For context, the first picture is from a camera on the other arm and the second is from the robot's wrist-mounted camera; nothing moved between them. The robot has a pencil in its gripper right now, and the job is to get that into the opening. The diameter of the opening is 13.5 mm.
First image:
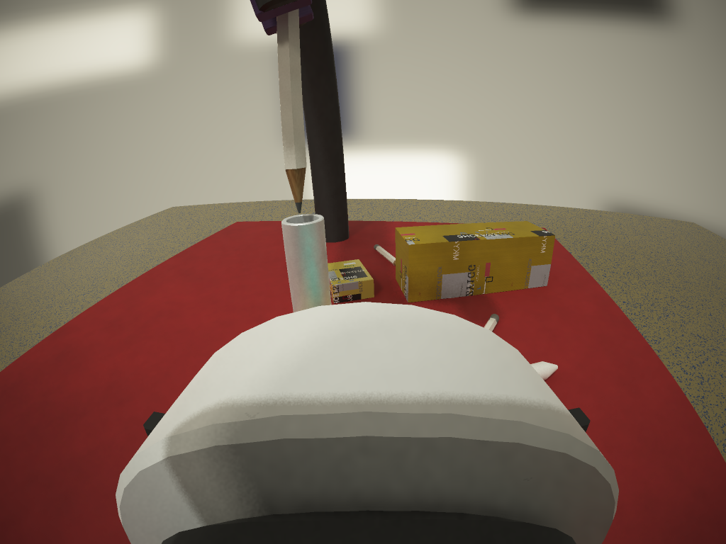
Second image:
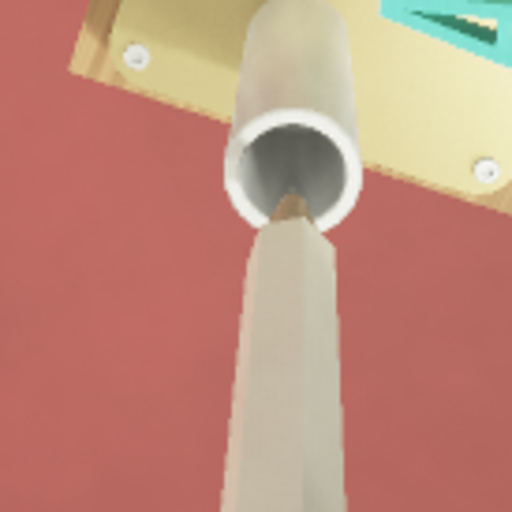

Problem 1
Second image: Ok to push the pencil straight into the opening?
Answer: Yes. It's lined up and straight, so slide it straight in.
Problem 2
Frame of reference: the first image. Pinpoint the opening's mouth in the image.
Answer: [302, 218]
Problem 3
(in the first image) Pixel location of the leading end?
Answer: [299, 213]
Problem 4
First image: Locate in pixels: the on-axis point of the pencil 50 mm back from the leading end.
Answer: [290, 89]
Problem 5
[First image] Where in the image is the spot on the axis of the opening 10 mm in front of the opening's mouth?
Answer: [300, 194]
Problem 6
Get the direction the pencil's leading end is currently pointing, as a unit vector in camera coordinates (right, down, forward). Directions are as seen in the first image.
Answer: [0.04, 0.92, 0.39]
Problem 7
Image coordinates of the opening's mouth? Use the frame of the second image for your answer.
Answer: [292, 174]
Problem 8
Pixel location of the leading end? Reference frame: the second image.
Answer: [292, 190]
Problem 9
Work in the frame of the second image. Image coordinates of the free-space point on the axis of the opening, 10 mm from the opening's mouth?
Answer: [291, 207]
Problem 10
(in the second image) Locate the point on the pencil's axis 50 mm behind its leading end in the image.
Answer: [285, 417]
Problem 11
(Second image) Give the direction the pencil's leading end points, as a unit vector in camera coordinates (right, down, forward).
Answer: [0.06, -0.24, 0.97]
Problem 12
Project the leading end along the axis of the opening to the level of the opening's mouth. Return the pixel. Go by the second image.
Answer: [293, 182]
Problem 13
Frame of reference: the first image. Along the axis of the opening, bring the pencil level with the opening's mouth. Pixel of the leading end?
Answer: [300, 219]
